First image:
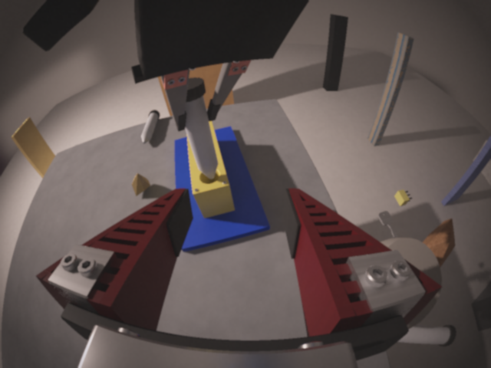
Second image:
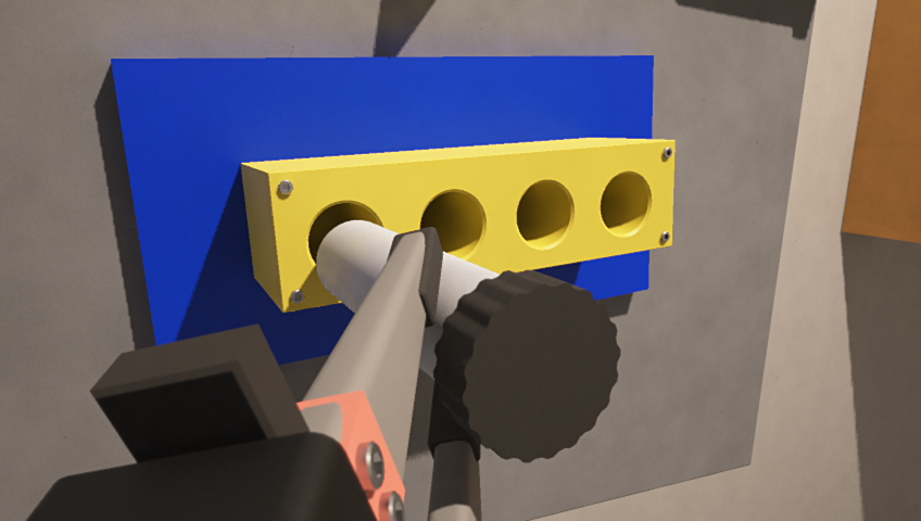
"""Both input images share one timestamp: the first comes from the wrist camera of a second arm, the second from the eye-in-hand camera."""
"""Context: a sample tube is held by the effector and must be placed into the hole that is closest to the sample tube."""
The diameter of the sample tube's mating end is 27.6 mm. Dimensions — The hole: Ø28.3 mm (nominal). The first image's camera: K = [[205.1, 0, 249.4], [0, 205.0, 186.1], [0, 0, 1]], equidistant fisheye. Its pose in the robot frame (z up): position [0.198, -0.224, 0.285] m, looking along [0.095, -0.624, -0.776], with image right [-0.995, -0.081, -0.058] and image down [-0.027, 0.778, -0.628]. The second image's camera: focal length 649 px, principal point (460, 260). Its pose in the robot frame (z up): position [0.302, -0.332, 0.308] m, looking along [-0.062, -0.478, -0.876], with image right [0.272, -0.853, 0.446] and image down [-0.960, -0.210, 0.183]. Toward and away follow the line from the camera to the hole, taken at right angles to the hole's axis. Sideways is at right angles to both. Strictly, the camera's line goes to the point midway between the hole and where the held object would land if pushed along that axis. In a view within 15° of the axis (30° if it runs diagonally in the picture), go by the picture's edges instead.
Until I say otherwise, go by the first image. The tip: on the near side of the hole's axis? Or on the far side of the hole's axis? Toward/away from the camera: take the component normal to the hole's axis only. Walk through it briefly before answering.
The first image: tip at (211, 177), hole at (209, 175)
The second image: tip at (336, 248), hole at (346, 241)
Let g be the gap along the axis, d the offset away from the first image's camera, and s the offset to the right in the first image
s ≈ 2.0 mm
In the first image it looks -2.9 mm out along the axis: 0.7 g + 0.72 d = -2.9
In the second image it looks 4.3 mm across the axis (down is positive): -0.62 d + 0.79 s = 4.3
Solving: g = 0.4 mm, d = -4.4 mm
Answer: near side
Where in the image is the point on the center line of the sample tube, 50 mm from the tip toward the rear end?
(203, 150)
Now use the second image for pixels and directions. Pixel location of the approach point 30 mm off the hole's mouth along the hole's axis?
(372, 255)
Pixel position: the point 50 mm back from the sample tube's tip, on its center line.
(382, 276)
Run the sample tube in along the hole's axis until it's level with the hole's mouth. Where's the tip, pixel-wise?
(336, 248)
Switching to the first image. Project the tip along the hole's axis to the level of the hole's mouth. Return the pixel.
(211, 177)
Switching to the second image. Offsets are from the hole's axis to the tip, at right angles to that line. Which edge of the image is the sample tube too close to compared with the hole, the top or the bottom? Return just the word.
bottom
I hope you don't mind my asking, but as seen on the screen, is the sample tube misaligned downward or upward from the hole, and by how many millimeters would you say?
Downward, 4.3 mm
